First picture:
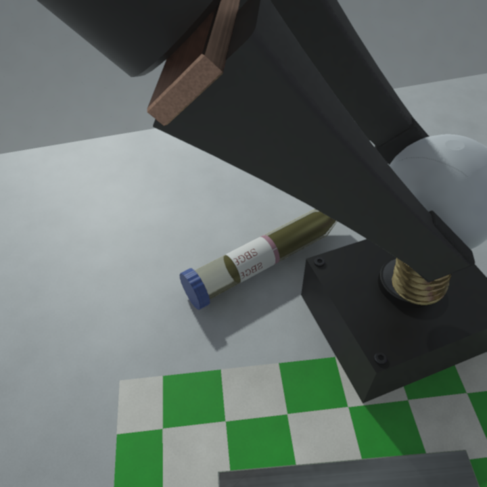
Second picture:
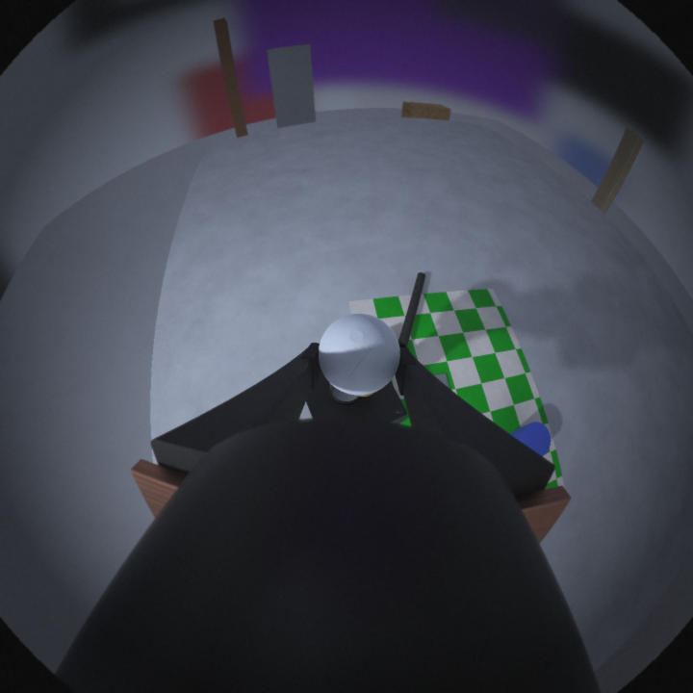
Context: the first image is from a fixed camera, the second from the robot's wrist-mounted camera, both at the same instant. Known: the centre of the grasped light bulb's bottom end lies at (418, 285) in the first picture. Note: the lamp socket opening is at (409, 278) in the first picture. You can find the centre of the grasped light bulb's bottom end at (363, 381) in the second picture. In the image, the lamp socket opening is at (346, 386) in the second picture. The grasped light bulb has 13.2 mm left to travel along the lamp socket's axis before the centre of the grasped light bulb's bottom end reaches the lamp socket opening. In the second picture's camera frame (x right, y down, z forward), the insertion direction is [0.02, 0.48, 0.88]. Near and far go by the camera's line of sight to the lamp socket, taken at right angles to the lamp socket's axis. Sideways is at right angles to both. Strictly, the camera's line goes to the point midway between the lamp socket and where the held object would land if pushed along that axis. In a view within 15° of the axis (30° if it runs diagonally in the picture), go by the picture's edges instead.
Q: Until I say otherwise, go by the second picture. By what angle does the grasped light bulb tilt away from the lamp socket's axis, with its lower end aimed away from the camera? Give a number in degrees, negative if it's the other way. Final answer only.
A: +5
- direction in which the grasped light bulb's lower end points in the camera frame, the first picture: [0.09, 0.71, 0.70]
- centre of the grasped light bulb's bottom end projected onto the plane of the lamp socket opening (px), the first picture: (411, 300)

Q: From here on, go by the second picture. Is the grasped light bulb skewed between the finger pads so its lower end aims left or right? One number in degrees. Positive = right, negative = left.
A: +5
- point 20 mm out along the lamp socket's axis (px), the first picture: (419, 254)
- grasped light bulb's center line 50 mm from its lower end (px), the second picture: (359, 358)
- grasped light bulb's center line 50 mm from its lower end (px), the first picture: (438, 207)
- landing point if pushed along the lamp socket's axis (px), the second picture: (363, 387)

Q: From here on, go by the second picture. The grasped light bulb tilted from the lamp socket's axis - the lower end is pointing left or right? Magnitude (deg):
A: right, 5°

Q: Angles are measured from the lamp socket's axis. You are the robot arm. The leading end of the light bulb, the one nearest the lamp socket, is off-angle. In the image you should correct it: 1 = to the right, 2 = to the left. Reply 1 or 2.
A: 2

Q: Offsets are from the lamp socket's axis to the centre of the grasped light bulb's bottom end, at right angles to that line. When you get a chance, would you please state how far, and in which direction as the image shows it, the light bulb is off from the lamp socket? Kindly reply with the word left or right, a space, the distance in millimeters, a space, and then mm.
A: right 14.1 mm

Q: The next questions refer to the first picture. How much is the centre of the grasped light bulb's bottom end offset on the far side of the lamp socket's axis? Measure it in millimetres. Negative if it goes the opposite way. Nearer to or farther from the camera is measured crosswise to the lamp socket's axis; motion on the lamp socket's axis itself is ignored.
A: -13.0

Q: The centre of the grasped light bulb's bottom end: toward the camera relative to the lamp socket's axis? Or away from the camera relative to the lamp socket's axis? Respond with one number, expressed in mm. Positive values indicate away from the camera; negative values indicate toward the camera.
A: -13.0

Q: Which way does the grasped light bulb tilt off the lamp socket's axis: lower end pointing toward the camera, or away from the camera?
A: toward

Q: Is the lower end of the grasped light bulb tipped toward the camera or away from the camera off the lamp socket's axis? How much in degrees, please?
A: toward, 3°
